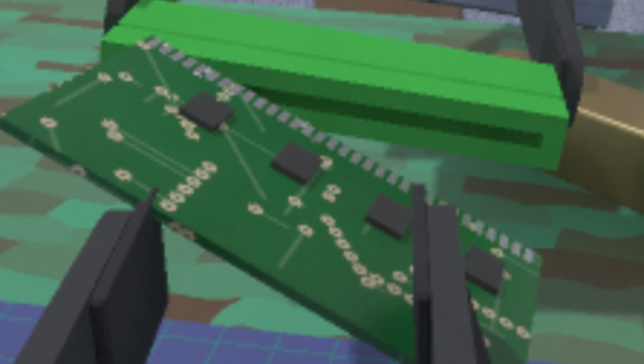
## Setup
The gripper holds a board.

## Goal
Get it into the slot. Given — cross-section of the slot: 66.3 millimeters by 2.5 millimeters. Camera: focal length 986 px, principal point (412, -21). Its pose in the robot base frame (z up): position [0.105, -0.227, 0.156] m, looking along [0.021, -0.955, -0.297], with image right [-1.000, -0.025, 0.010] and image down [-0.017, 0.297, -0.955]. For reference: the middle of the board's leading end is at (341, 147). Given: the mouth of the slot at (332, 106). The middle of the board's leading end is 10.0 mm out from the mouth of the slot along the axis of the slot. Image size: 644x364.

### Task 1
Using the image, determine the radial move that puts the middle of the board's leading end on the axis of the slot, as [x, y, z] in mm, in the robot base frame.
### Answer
[2.4, 0.0, 2.1]

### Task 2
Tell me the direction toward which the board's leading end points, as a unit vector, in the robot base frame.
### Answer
[-0.17, -0.98, -0.11]

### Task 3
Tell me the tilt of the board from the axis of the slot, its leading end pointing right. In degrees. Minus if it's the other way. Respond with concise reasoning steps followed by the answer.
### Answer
Leading end at (341, 147)
30 mm back along its center line: (274, 236)
If it were straight, that would be at (317, 261)
The difference has a component of 47.5 px left
At about 8.57 px/mm, that's 47.5 / 8.57 = 5.5 mm
Its tail end leans asin(5.5 / 30) = 11° that way, so its leading end points right
Answer: +11

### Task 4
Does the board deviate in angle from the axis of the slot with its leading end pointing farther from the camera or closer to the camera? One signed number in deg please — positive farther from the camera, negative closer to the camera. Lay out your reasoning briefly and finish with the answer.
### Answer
Leading end at (341, 147)
30 mm back along its center line: (274, 236)
If it were straight, that would be at (317, 261)
The difference has a component of 12.3 px closer to the camera
At about 7.53 px/mm, that's 12.3 / 7.53 = 1.6 mm
Its tail end leans asin(1.6 / 30) = 3° that way, so its leading end points farther from the camera
Answer: +3

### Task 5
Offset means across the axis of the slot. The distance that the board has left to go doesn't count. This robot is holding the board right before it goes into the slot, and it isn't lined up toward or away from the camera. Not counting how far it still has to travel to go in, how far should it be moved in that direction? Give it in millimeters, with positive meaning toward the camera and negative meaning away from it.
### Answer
+1.5 mm

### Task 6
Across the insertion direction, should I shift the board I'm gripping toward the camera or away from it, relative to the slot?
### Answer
I should shift it toward the camera.

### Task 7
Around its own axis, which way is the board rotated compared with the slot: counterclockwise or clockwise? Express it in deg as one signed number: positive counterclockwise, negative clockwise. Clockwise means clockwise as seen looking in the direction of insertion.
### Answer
-17

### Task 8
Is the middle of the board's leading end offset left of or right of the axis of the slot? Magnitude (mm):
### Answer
right, 2.8 mm

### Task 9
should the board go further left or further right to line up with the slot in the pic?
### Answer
further left

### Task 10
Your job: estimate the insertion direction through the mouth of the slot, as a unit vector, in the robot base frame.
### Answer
[0.00, -1.00, -0.02]

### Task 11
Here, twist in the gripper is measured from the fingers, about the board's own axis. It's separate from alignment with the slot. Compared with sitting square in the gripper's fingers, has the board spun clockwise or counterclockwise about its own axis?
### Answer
clockwise
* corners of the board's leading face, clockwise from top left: (159, 38), (534, 251), (529, 260), (155, 47)
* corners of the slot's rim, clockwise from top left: (123, 64), (541, 133), (538, 147), (122, 79)
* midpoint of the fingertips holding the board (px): (288, 241)
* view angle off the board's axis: 25°
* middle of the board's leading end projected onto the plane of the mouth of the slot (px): (347, 118)
